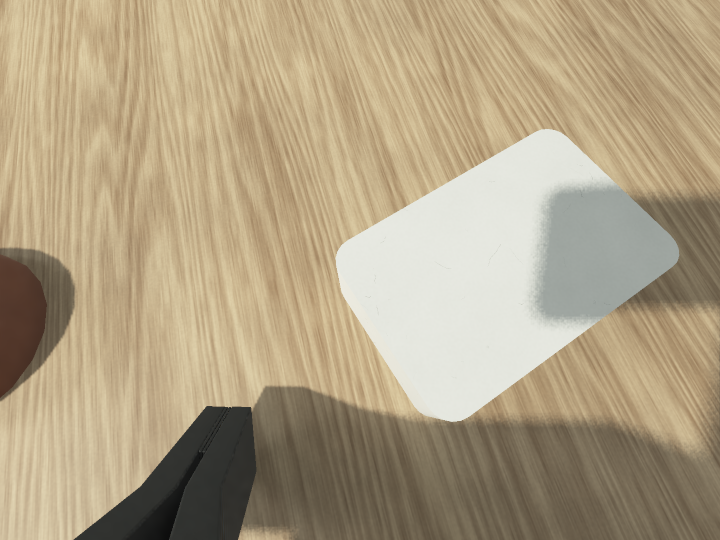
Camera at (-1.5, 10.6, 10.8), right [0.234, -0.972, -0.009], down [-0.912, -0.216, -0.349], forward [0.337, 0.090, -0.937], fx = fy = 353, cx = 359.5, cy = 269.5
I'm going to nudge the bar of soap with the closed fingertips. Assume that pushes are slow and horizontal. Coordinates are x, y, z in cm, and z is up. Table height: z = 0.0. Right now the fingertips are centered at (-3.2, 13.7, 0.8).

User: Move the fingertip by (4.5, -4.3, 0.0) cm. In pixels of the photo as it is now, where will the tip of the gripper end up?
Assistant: (426, 310)

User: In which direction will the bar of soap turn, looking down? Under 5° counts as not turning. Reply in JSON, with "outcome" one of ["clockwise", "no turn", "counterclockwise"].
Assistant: {"outcome": "no turn"}
